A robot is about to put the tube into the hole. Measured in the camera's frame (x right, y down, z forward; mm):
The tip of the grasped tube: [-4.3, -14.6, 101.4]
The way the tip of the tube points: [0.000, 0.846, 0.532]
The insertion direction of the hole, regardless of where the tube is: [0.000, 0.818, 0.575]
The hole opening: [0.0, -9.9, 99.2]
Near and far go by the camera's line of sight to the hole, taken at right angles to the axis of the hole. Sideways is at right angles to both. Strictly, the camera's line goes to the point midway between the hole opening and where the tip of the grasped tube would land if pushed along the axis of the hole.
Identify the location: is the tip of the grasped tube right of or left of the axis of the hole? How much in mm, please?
left, 4 mm
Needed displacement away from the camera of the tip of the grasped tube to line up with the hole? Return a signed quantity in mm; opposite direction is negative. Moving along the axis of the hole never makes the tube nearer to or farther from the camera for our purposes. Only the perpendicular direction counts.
-5
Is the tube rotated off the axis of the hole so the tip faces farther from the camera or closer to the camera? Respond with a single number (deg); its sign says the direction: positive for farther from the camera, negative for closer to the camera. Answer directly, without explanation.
-2.9
